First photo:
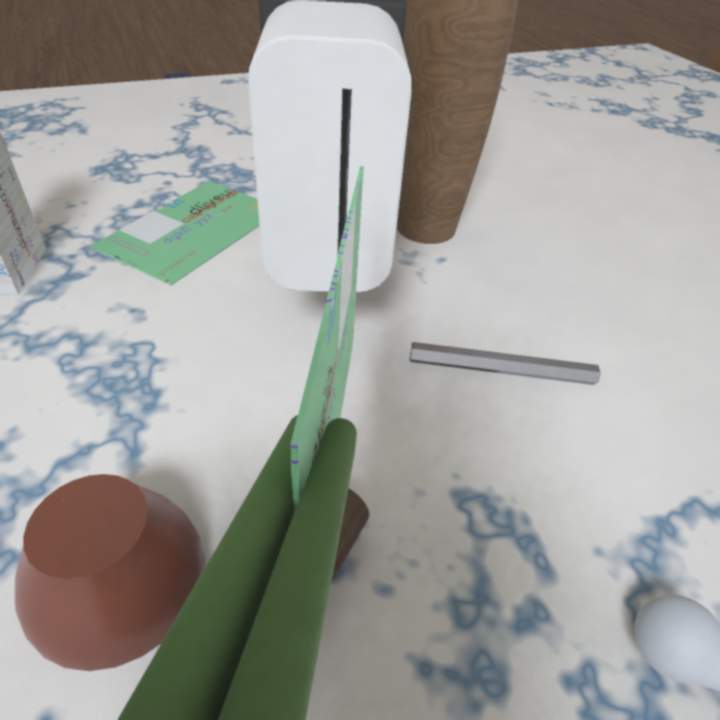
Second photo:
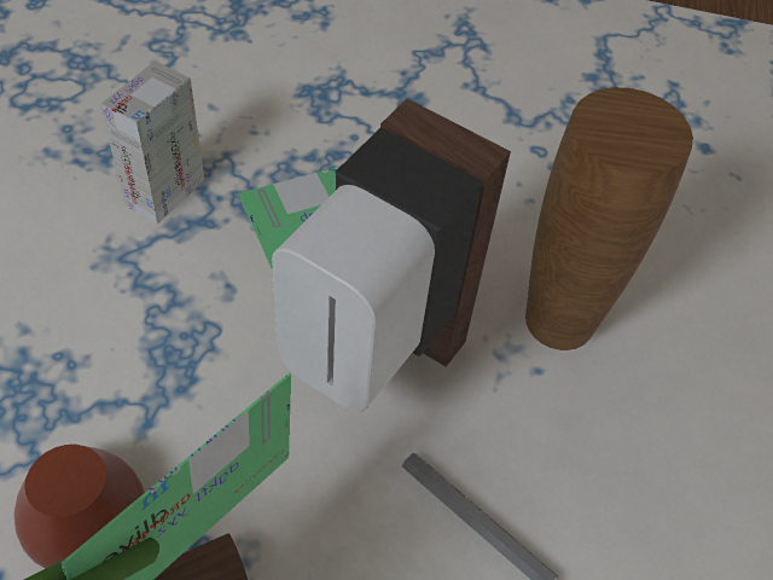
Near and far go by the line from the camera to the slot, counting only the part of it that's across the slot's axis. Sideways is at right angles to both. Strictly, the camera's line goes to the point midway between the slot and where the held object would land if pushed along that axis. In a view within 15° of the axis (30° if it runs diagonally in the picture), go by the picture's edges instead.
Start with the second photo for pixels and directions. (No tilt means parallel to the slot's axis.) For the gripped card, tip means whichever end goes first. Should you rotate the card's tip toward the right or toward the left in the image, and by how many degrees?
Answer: Toward the left, 8°
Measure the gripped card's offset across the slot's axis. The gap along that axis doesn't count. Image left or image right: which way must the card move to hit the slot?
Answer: Image left
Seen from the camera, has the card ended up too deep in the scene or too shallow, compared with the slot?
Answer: Too deep
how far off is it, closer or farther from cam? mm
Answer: farther, 5.4 mm
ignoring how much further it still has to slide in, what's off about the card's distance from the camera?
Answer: it's too far
